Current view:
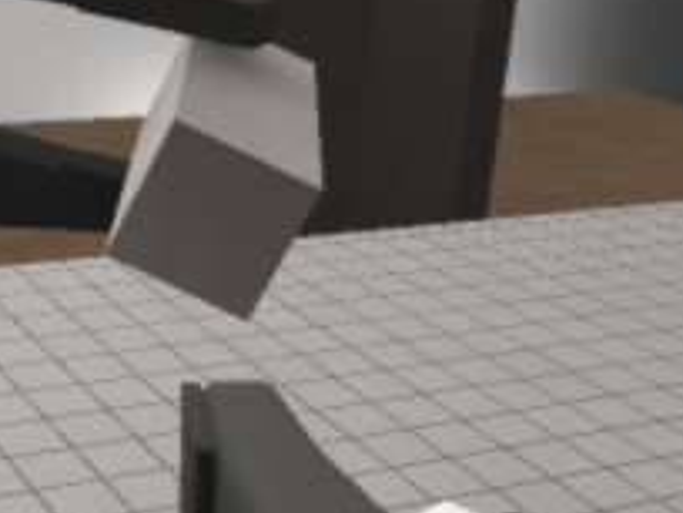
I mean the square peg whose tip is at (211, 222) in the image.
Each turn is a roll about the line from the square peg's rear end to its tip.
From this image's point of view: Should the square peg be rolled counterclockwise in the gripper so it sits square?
Yes

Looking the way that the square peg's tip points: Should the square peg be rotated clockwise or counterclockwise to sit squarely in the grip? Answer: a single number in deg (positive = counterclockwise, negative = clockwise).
-19

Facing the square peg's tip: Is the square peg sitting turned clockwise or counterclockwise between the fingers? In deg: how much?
Clockwise, 19 deg
